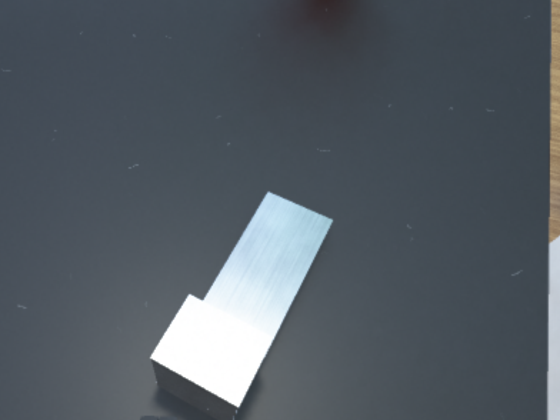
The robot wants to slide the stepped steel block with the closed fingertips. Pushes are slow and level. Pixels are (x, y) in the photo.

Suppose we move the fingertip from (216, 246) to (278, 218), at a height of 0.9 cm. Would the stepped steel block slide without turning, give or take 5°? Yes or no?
No
